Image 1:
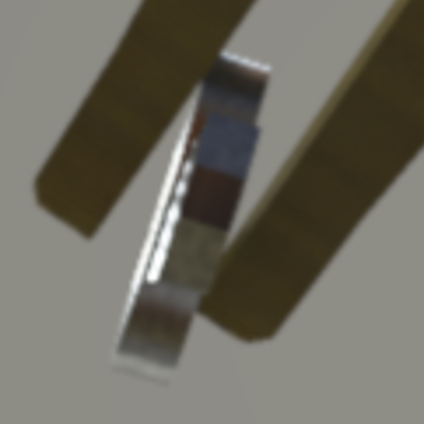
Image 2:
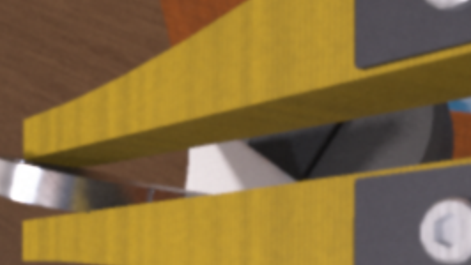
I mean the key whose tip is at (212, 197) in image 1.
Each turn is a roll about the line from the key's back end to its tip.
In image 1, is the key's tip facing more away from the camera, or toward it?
toward
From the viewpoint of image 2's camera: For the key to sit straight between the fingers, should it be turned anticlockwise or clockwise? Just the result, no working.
anticlockwise
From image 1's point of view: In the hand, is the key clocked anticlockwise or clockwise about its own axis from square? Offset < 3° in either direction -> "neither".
anticlockwise
